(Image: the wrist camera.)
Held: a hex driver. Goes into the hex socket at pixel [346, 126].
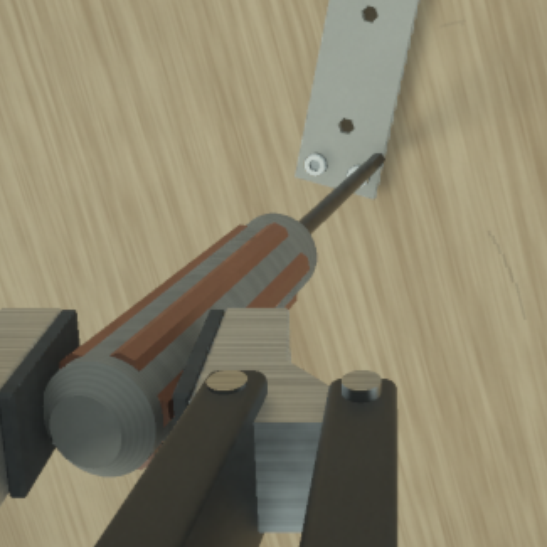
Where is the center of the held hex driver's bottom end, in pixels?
(378, 158)

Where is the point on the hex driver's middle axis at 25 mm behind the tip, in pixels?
(352, 183)

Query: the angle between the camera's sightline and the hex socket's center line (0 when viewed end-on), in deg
20

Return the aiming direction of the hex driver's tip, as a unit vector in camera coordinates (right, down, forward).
[0.22, -0.21, 0.95]

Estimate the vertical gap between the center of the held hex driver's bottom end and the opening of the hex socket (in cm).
0.0

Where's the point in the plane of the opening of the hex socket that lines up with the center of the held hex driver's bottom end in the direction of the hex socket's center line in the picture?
(378, 158)

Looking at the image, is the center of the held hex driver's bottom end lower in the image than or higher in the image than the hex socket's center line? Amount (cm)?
0.8 cm lower

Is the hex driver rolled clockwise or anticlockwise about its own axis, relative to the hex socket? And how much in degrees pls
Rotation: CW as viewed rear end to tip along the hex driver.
Unclear from this view: probably between 3 deg anticlockwise and 32 deg anticlockwise. A closer look or another angle would help.

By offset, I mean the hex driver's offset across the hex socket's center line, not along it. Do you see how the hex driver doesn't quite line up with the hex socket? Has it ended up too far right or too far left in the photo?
It's ended up too far right.

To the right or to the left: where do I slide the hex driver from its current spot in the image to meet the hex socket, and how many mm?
To the left, 9 mm
